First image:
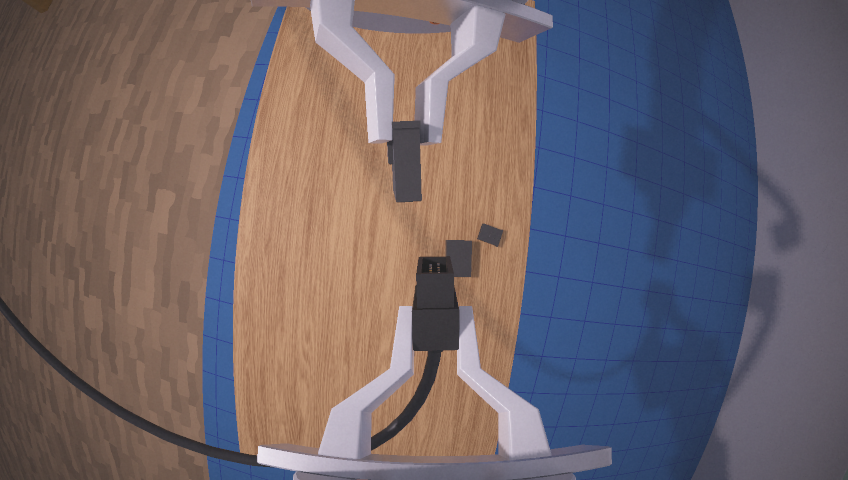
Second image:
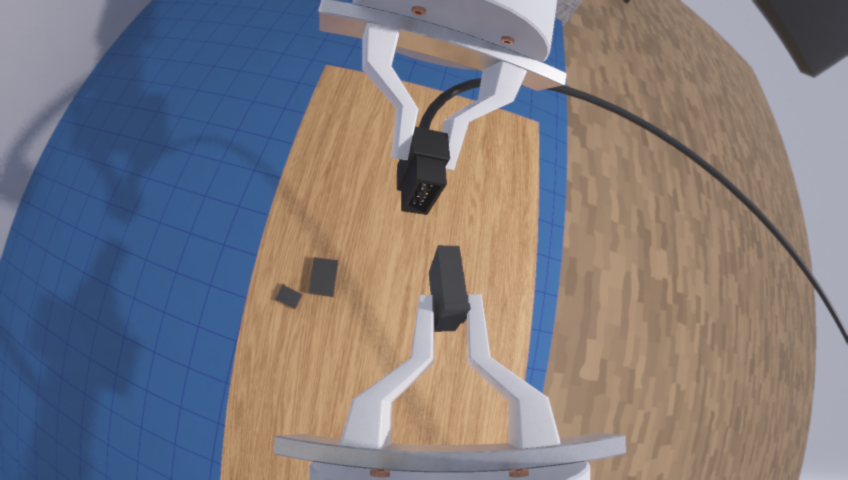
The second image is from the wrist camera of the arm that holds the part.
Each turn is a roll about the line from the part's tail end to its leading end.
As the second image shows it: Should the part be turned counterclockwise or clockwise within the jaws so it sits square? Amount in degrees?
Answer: 13.2° counterclockwise

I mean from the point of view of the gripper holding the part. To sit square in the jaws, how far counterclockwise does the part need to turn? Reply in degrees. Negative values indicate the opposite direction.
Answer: 13.2

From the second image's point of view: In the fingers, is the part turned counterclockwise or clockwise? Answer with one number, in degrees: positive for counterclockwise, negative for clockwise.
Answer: -13.2
